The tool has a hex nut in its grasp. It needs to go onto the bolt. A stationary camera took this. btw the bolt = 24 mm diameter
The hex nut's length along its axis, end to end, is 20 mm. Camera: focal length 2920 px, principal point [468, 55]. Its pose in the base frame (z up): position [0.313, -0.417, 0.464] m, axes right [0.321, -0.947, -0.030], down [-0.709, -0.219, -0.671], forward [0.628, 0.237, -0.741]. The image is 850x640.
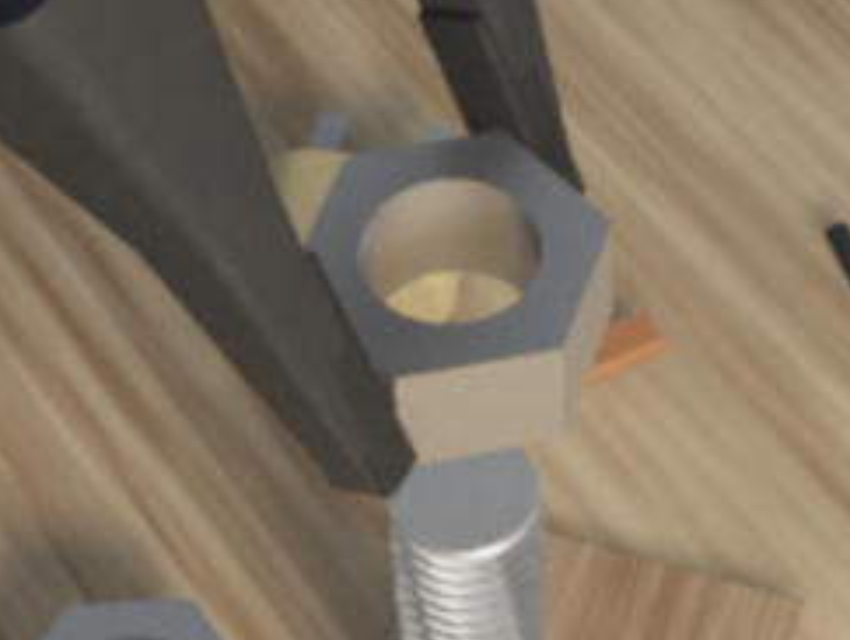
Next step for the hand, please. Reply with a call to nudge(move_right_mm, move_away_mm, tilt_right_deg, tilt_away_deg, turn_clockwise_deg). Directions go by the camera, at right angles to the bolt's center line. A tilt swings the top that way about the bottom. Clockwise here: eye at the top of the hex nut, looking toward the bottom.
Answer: nudge(-0.1, 0.1, 0, 0, 0)

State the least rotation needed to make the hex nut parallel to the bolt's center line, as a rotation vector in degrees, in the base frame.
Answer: [0, 0, 0]

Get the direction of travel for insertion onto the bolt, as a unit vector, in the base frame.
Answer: [0.00, 0.00, -1.00]

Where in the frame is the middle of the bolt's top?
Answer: [463, 490]

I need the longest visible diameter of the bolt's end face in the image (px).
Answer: 147 px

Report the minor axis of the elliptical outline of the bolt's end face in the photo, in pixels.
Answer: 123 px

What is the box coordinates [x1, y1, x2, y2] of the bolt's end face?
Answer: [390, 429, 536, 552]

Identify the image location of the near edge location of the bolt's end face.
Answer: [466, 552]

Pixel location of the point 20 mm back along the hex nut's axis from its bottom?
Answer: [450, 251]

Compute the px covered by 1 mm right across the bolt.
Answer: 6.8

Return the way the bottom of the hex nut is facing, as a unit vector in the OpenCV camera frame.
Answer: [0.03, 0.67, 0.74]

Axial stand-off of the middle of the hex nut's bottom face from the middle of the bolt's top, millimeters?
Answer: 36.9 mm

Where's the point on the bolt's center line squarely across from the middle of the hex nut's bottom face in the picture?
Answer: [455, 341]

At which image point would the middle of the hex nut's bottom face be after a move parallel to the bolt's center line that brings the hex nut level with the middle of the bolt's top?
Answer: [464, 490]
